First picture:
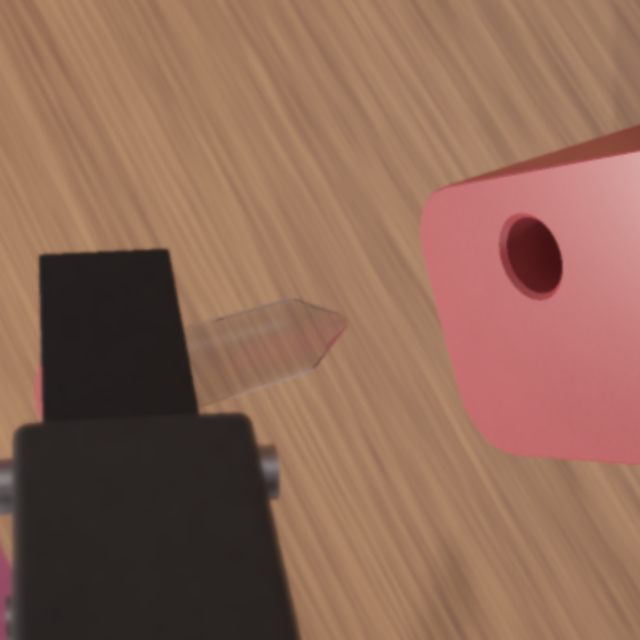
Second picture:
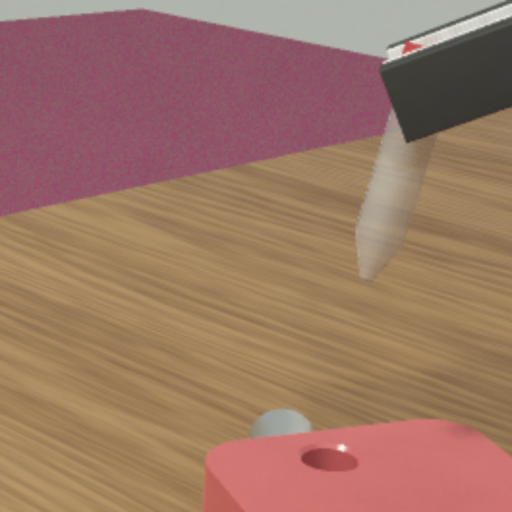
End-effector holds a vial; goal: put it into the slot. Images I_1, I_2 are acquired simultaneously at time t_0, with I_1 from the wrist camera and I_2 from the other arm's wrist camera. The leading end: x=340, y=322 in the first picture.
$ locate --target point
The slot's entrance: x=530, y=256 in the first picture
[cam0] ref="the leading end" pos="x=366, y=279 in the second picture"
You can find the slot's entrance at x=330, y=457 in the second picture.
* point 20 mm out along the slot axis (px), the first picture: x=428, y=292
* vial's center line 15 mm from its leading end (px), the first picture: x=266, y=344
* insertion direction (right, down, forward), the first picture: [0.86, -0.28, 0.42]
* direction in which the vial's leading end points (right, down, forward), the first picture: [0.73, -0.20, 0.65]
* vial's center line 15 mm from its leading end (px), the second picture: x=387, y=210
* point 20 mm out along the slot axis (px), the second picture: x=338, y=370
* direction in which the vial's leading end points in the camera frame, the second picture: [-0.28, 0.95, 0.13]
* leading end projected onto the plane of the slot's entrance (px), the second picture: x=349, y=452
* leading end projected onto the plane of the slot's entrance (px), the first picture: x=551, y=247
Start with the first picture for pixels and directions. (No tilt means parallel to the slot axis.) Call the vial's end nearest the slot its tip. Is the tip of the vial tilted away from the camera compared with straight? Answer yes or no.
yes
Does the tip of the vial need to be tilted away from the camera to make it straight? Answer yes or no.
no
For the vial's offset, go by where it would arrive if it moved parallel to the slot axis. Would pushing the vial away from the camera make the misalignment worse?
No
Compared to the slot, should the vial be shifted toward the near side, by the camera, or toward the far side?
Toward the far side, 5.2 mm.
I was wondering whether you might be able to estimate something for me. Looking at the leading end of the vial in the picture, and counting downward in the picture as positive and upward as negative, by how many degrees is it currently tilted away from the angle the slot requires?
+2°
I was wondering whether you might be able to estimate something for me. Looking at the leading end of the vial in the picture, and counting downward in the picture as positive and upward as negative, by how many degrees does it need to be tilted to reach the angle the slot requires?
-2°
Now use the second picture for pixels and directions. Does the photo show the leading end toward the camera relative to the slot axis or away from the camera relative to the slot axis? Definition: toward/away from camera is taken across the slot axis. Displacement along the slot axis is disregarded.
away
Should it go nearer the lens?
Yes
